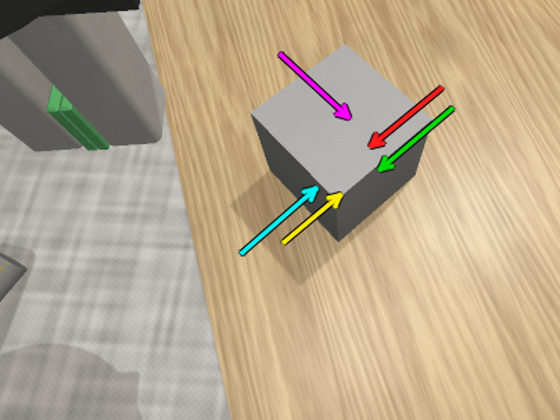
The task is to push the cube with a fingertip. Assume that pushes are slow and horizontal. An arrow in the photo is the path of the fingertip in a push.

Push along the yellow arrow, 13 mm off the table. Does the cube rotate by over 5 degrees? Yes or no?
Yes

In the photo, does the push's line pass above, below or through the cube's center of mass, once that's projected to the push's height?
Below it

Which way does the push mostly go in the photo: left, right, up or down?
right
